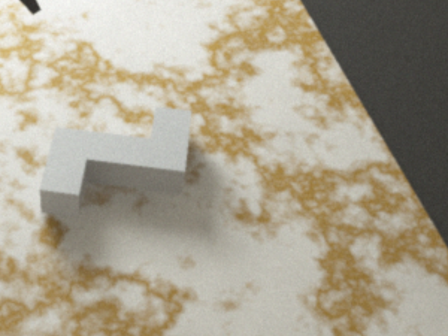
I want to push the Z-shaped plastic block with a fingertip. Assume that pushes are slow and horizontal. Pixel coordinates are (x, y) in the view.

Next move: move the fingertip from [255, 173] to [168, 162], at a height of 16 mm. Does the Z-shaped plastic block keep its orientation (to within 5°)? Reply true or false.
true

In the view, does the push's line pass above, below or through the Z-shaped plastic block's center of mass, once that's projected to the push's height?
Through it

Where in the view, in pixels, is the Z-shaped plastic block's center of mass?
[118, 160]
